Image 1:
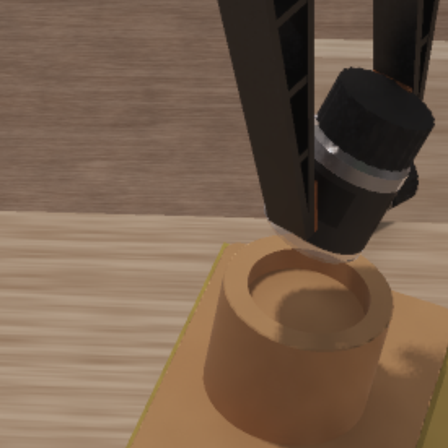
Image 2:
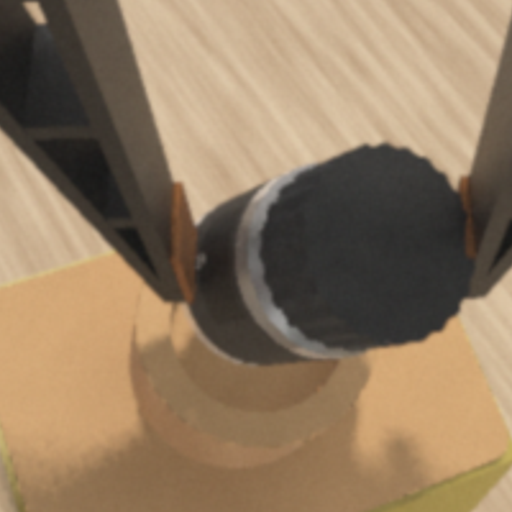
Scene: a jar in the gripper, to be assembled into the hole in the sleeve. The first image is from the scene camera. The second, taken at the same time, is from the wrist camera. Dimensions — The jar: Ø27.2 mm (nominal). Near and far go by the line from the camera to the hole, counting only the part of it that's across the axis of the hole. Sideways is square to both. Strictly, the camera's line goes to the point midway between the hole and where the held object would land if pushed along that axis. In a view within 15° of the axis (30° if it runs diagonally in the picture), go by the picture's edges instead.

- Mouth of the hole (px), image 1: (309, 290)
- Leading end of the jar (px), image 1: (309, 234)
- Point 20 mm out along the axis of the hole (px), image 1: (324, 231)
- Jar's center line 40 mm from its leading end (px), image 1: (385, 102)
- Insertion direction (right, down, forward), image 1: [-0.17, 0.70, 0.70]
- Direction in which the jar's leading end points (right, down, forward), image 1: [-0.44, 0.74, 0.51]
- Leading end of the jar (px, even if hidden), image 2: (250, 282)
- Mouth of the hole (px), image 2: (259, 323)
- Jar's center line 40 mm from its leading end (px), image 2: (387, 243)
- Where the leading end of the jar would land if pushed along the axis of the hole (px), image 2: (233, 313)
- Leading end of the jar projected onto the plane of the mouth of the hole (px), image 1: (293, 295)
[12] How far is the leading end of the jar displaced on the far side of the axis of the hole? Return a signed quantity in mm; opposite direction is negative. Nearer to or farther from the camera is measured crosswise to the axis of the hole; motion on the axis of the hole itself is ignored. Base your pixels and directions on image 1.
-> -3.4
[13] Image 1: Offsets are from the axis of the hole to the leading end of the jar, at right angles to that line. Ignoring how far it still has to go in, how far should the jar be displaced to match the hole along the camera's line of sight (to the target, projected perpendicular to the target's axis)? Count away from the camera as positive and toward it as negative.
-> +3.4 mm
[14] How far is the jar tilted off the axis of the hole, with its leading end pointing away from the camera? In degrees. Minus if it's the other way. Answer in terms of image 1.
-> -13
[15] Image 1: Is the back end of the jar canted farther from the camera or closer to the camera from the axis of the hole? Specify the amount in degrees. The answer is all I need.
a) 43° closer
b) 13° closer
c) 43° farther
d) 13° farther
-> d
